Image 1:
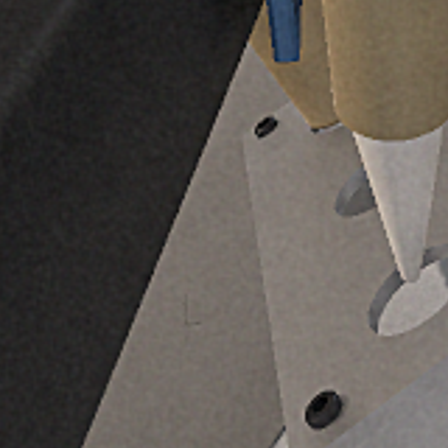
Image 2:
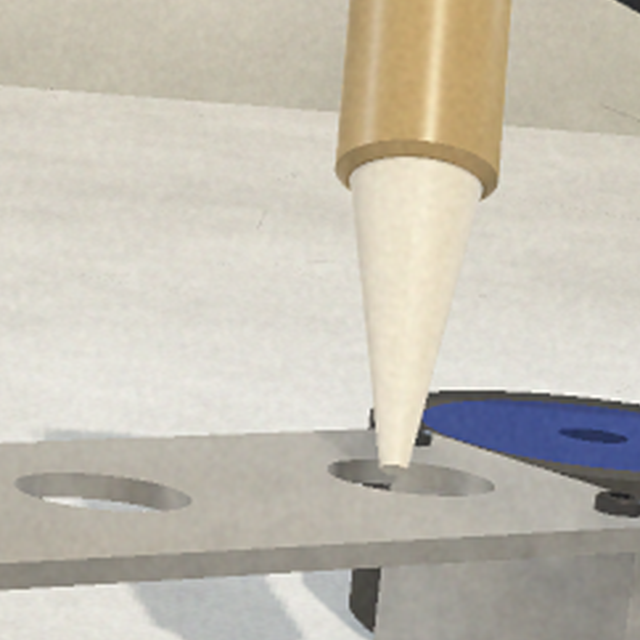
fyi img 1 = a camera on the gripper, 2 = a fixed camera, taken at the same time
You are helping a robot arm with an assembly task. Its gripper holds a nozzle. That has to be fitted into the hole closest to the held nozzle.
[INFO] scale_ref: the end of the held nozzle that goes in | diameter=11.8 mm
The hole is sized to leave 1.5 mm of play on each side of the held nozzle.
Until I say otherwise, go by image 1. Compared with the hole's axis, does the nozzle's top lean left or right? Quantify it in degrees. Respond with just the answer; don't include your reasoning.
right, 22 degrees
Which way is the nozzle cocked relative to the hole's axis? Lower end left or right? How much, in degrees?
left, 22 degrees
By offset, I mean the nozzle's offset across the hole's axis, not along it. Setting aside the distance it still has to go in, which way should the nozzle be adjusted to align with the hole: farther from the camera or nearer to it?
Nearer
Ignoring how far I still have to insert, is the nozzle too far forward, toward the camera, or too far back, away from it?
It's too far back.
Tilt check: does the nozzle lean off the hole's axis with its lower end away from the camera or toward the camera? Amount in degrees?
away, 24 degrees
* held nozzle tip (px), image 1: (410, 275)
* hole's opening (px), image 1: (417, 288)
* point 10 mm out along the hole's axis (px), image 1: (372, 226)
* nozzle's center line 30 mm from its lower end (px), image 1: (394, 84)
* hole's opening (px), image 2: (410, 477)
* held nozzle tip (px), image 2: (393, 469)
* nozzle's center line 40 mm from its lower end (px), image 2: (426, 53)
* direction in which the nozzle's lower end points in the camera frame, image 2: [-0.06, 0.92, -0.38]
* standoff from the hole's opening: 0.8 mm
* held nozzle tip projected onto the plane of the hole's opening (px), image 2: (392, 478)
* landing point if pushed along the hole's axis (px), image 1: (414, 280)
